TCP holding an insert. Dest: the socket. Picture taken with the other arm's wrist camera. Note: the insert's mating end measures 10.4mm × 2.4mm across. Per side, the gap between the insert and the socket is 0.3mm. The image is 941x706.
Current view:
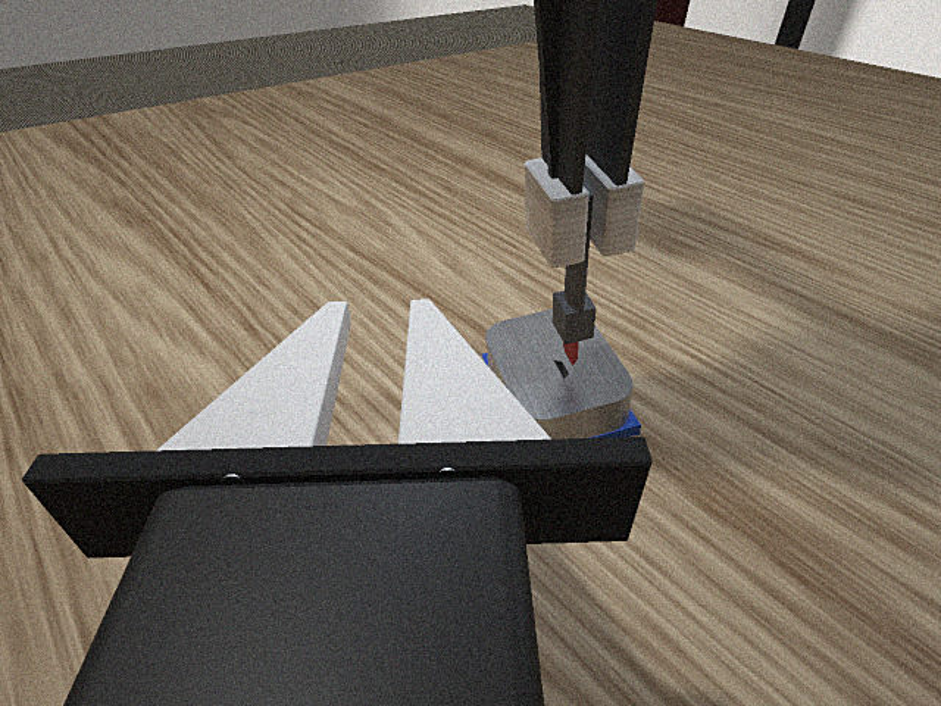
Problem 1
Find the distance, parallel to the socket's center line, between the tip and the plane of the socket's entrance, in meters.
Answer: 0.0055 m
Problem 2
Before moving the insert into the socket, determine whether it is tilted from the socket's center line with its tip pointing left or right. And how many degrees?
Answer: left, 1°
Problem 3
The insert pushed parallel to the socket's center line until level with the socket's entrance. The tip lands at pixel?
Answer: (570, 369)
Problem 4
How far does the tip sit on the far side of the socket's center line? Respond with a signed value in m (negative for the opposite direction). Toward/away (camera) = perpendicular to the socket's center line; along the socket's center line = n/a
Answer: -0.0007
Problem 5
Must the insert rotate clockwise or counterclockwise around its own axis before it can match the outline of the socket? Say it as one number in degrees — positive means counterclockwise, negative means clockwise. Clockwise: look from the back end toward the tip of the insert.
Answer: 0
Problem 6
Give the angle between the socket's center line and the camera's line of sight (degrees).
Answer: 47°
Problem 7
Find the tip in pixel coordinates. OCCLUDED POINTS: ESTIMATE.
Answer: (570, 359)
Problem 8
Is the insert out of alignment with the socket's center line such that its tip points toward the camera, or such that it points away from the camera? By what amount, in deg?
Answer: away, 2°
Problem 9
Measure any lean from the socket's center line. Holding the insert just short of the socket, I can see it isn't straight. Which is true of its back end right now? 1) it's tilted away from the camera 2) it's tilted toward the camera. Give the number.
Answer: 2
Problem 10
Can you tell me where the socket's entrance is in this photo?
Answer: (562, 368)
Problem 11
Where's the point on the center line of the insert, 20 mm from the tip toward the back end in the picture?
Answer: (573, 319)
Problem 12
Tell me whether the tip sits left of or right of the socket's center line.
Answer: right
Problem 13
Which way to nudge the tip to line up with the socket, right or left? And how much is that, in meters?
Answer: left, 0.0032 m
